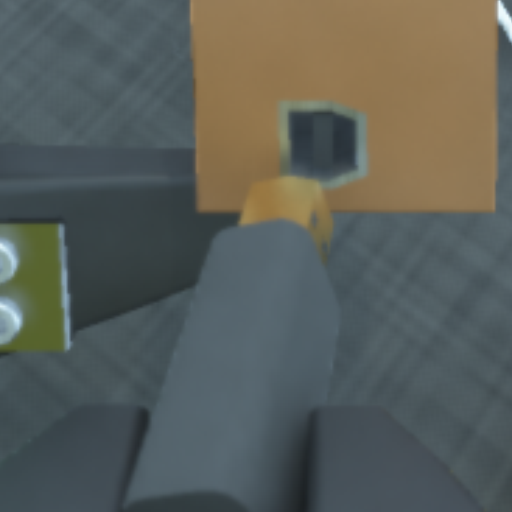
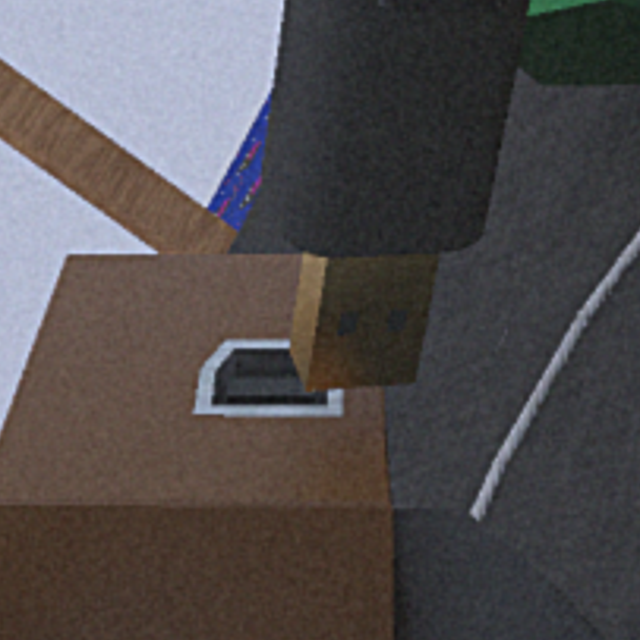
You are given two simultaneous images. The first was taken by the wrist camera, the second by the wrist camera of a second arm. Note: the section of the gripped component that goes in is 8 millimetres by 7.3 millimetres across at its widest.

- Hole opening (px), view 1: [323, 145]
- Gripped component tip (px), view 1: [294, 206]
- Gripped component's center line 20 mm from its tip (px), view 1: [262, 334]
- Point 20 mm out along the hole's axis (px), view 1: [322, 235]
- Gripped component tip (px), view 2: [345, 354]
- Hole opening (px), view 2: [270, 376]
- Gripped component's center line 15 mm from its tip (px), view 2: [375, 173]
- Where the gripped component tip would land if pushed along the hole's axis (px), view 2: [345, 401]
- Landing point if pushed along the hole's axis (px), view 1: [295, 190]

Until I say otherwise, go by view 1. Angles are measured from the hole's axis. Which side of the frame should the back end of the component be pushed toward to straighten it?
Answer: Right

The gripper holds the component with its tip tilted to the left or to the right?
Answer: The tip is tilted to the right.

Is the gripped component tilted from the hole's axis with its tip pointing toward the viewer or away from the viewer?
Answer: Toward

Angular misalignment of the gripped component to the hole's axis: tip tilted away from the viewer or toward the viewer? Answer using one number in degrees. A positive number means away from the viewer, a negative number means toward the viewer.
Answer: -8.6

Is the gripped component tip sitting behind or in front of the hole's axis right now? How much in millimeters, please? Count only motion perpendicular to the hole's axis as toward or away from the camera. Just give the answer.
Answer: 5.6 mm behind

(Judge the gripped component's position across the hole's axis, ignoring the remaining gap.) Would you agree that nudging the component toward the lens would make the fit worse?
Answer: No

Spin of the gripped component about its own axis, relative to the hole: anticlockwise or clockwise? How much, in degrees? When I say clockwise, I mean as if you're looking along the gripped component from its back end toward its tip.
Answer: 16.7° anticlockwise
